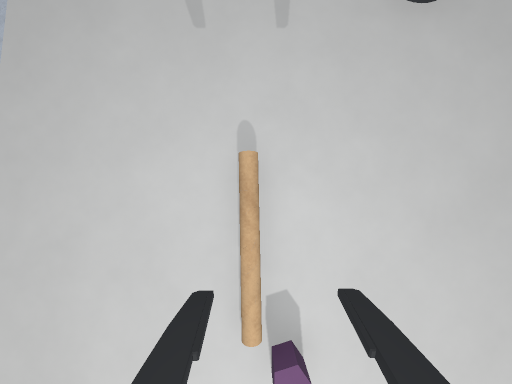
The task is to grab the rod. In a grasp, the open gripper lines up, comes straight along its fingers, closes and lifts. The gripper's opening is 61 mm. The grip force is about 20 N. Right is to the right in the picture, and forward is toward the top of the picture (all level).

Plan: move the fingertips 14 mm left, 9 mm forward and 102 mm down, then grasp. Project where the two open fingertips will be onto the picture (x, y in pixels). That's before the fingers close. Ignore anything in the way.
(220, 238) and (281, 238)

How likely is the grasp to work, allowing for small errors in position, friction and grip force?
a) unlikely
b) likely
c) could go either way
b
